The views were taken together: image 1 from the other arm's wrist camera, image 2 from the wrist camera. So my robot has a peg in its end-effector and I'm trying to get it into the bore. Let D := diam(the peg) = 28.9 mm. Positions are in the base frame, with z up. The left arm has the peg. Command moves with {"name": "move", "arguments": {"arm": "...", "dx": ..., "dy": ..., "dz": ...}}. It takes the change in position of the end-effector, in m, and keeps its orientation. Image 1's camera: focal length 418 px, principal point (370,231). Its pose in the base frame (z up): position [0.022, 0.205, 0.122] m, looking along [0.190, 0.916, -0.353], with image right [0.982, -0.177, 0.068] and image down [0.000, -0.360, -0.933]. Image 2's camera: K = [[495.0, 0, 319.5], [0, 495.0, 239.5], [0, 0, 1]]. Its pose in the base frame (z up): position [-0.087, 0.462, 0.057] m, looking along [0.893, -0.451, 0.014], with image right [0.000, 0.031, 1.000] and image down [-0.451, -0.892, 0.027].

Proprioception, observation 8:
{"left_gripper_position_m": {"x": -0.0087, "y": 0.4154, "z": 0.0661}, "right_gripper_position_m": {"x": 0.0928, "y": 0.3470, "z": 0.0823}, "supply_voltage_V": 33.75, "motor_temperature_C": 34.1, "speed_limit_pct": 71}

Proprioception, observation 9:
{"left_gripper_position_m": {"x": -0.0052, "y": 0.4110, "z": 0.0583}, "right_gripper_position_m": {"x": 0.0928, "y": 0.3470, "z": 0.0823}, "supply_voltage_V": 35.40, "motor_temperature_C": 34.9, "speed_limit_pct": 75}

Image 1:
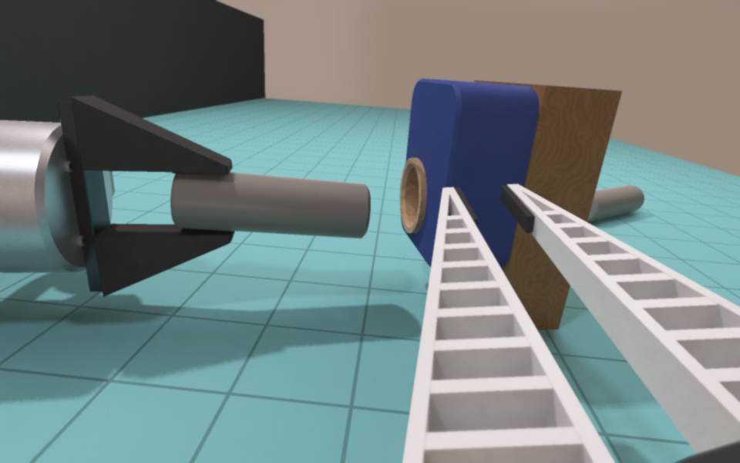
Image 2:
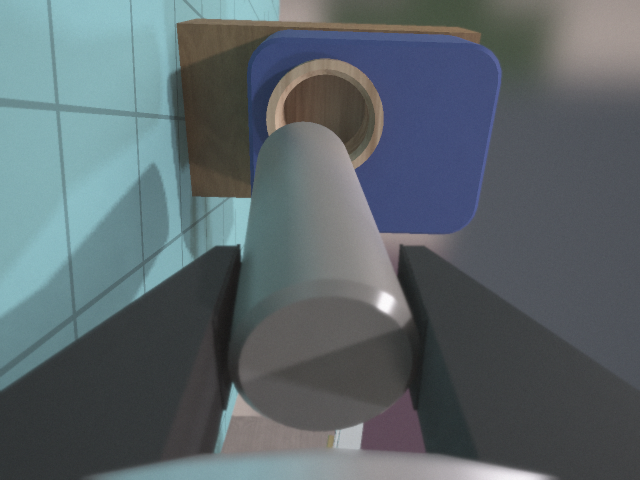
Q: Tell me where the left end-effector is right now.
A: {"x": -0.0052, "y": 0.4110, "z": 0.0583}
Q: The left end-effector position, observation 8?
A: {"x": -0.0087, "y": 0.4154, "z": 0.0661}
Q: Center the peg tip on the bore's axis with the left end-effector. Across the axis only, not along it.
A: {"name": "move", "arguments": {"arm": "left", "dx": 0.0000, "dy": 0.0081, "dz": 0.0068}}
